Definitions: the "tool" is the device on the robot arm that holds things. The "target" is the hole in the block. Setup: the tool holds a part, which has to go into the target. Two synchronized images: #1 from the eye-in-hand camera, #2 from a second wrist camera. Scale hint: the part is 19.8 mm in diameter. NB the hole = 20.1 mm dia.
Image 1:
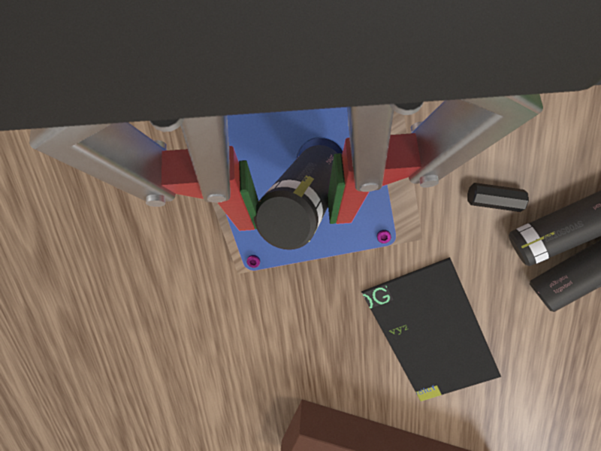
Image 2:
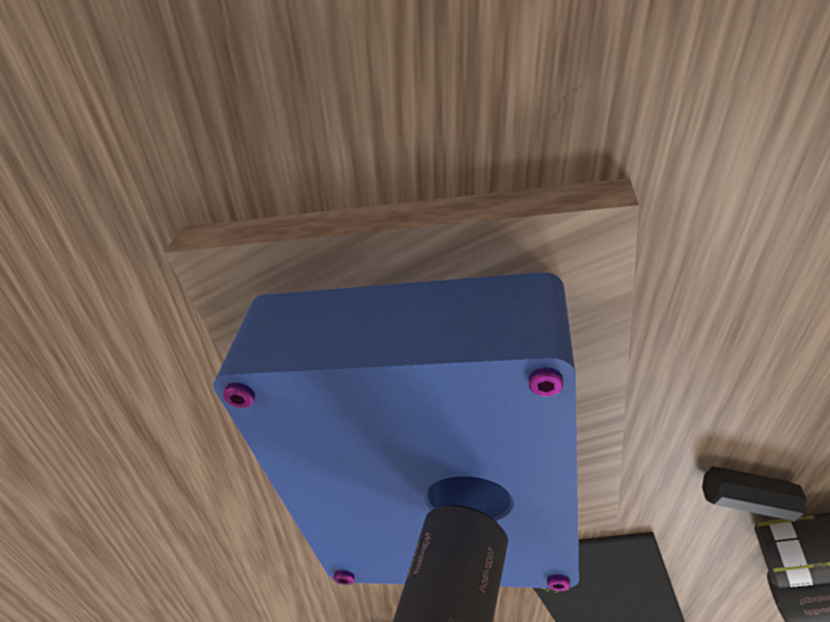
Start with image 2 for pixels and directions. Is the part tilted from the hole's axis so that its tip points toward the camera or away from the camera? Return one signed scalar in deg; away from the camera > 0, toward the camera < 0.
1
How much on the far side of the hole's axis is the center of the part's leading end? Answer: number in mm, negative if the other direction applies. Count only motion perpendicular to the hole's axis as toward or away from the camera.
1
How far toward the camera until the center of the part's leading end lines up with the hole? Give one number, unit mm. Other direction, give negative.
1
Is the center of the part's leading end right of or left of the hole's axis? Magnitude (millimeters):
0 mm
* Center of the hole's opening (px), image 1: [321, 161]
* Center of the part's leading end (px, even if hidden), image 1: [320, 167]
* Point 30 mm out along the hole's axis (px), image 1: [319, 186]
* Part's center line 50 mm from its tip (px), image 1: [287, 216]
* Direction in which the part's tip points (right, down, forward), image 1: [0.25, -0.42, 0.87]
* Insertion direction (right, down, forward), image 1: [0.06, -0.43, 0.90]
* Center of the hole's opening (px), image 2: [468, 501]
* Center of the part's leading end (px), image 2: [467, 526]
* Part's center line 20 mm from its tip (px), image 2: [445, 611]
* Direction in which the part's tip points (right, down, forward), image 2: [0.29, -0.63, 0.72]
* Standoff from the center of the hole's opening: 6 mm
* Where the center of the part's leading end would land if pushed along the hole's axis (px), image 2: [468, 503]
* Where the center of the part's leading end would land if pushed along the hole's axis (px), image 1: [321, 163]
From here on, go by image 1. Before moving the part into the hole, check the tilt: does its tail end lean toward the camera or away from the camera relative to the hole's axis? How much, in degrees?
Away, 1°
